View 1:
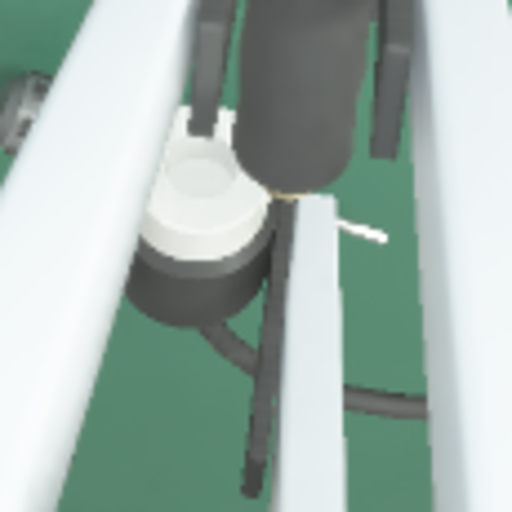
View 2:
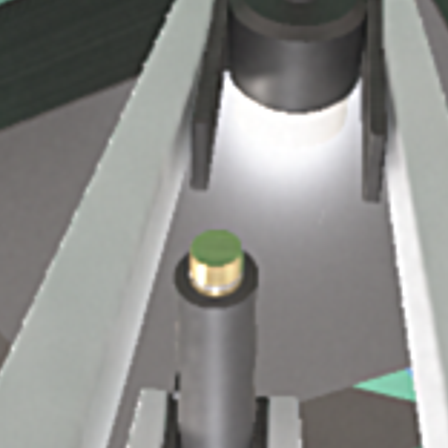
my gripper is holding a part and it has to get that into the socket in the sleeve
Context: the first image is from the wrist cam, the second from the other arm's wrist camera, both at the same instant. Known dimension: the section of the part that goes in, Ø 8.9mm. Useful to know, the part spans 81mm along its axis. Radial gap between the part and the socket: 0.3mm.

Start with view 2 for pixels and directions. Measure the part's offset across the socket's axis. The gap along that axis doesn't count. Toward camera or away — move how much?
10.5 mm away from the camera.
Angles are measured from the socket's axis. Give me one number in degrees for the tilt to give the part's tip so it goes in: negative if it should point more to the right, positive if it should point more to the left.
-2°
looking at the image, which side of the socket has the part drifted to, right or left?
left
